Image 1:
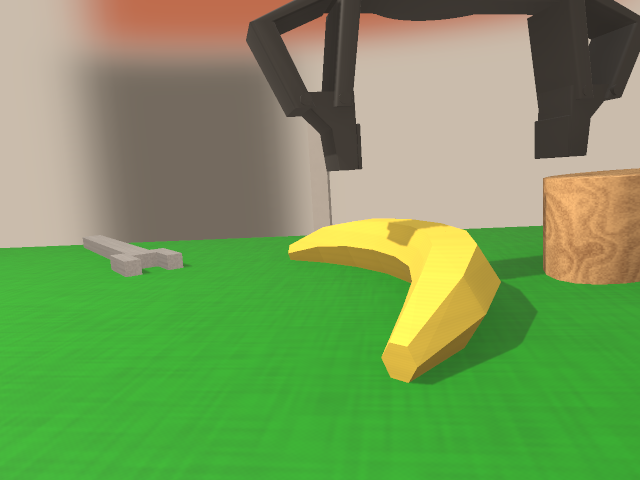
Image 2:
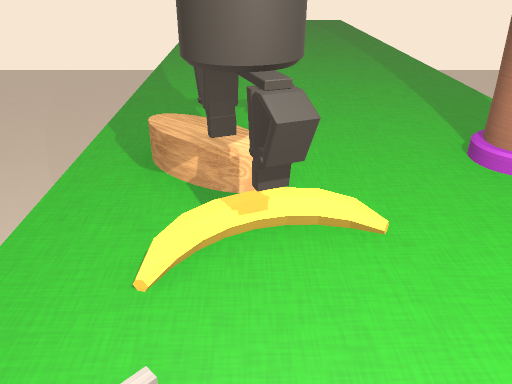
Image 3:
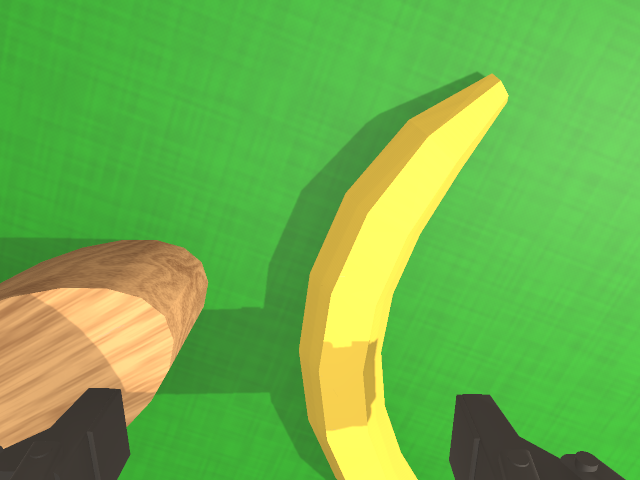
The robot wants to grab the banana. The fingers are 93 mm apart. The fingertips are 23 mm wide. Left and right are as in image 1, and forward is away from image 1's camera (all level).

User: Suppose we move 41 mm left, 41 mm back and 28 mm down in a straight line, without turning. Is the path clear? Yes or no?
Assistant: No
